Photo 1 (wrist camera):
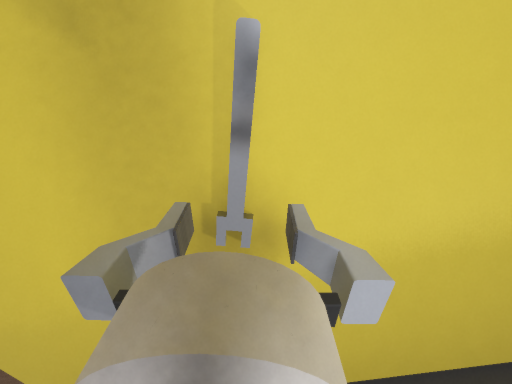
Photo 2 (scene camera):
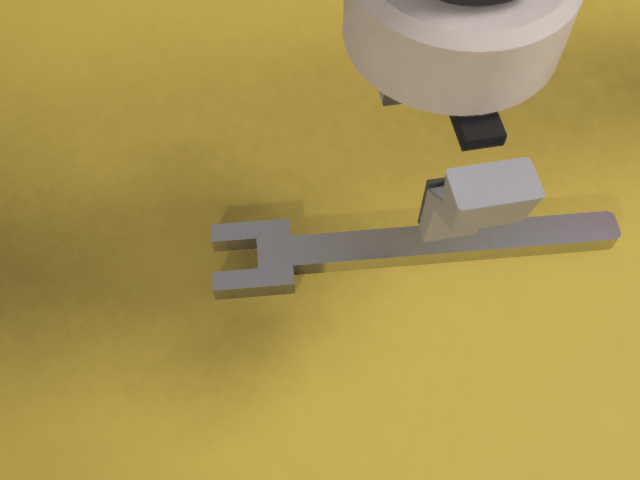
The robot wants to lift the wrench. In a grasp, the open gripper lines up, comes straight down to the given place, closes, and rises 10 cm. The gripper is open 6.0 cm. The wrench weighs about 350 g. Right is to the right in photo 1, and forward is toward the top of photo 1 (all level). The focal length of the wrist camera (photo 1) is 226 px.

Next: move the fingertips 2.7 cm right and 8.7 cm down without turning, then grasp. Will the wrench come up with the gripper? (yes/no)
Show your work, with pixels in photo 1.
Open fingertips: (242, 165) and (304, 166)
Their height above the table: 0.4 cm
Way in: a finger hits the wrench at (241, 157).
Answer: no
